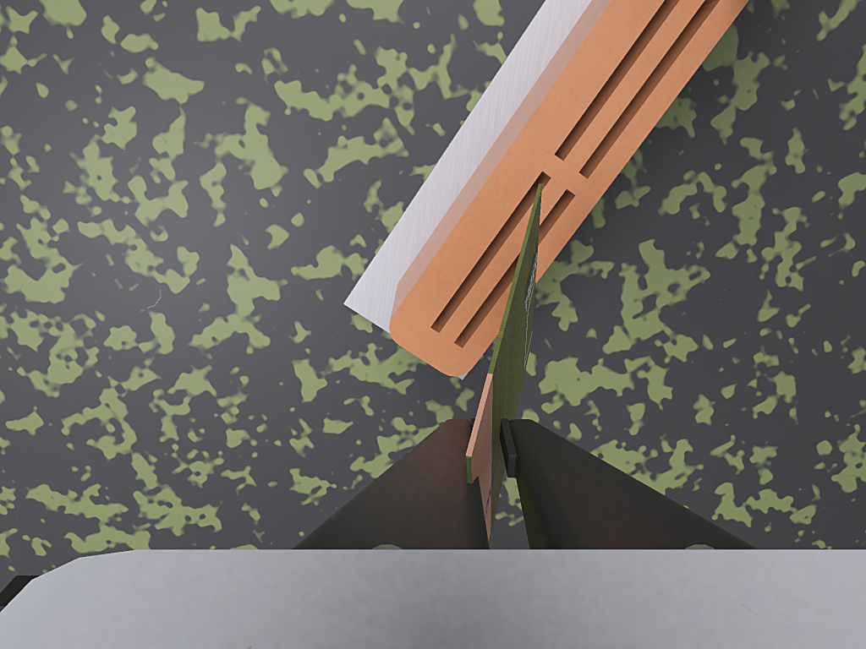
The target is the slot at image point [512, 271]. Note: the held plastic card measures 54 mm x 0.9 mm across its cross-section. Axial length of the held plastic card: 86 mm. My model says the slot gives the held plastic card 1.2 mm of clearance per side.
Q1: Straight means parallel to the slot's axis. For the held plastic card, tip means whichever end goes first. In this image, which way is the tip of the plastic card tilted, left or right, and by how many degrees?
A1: Right, 15 degrees
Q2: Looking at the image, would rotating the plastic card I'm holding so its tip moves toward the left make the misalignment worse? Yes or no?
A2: No
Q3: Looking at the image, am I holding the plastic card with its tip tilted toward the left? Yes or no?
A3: No
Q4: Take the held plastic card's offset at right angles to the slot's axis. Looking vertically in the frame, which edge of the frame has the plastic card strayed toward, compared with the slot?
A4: The top edge
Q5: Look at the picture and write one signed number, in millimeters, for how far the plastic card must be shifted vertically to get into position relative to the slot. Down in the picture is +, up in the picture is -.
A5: +2.9 mm
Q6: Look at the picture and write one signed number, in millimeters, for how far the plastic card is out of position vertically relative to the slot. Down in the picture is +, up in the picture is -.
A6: -2.9 mm
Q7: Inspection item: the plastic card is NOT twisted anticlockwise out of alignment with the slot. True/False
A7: False
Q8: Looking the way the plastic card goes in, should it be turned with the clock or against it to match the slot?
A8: With it
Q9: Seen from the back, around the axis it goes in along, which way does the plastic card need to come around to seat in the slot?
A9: Clockwise
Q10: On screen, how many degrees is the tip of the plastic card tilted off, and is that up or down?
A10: 24°, up
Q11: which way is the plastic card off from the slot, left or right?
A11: right
